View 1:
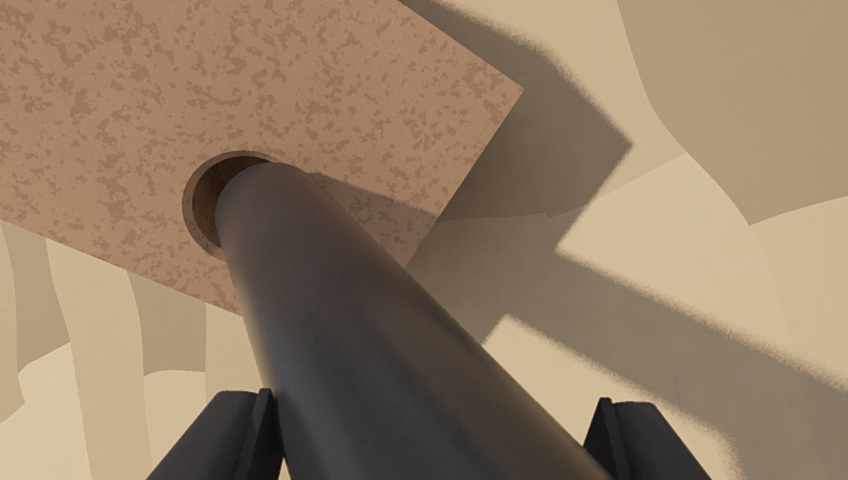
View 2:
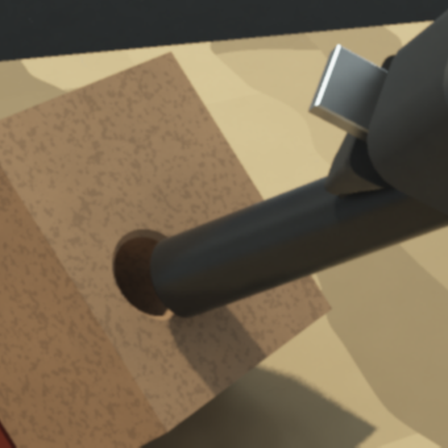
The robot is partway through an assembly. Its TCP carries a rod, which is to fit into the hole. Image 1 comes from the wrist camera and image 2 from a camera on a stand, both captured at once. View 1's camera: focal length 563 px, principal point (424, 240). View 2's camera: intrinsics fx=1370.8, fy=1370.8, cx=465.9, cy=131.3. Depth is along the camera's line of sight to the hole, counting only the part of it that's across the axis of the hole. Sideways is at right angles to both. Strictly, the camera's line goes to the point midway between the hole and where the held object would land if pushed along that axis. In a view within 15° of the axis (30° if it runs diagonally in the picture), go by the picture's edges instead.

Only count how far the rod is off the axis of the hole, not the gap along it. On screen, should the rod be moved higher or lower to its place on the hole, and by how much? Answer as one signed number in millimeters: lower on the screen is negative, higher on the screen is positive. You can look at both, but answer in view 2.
+5.1 mm
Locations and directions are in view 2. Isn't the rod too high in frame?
No
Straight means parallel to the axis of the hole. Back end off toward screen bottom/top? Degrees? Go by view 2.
Toward screen bottom, 10°
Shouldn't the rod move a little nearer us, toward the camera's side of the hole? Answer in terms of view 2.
Yes
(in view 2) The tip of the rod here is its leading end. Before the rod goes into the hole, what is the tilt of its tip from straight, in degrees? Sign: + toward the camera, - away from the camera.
+11°
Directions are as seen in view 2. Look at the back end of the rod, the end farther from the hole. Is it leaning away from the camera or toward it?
Away
